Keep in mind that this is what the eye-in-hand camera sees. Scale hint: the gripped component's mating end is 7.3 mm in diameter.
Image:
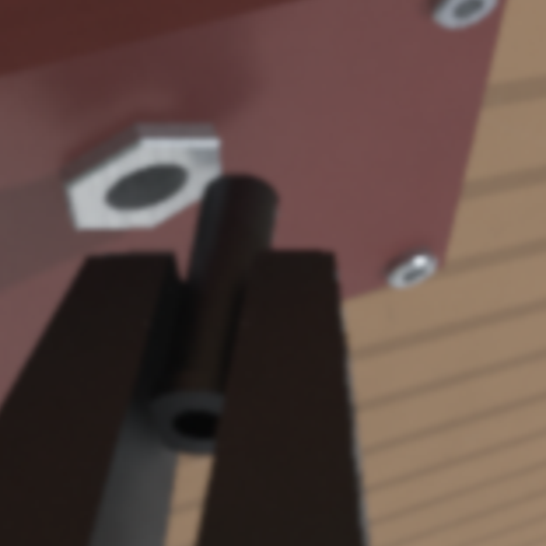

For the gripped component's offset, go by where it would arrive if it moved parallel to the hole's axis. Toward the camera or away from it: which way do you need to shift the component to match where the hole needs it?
Toward

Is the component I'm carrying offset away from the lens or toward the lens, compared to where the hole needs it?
It's offset away from the lens.

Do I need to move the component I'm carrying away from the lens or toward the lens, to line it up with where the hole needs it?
I need to move it toward the lens.

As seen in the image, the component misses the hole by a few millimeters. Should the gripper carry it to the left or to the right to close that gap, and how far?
To the left, 8 mm

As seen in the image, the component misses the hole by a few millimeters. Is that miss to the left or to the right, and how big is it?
To the right, 8 mm

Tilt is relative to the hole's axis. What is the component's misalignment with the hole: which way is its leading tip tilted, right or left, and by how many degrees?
Right, 23 degrees

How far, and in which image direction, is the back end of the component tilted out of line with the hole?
23° to the left

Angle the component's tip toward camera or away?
toward

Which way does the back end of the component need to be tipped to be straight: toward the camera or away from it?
The back end needs to be tipped away from the camera.

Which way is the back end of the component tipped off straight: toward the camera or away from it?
The back end is tipped toward the camera.
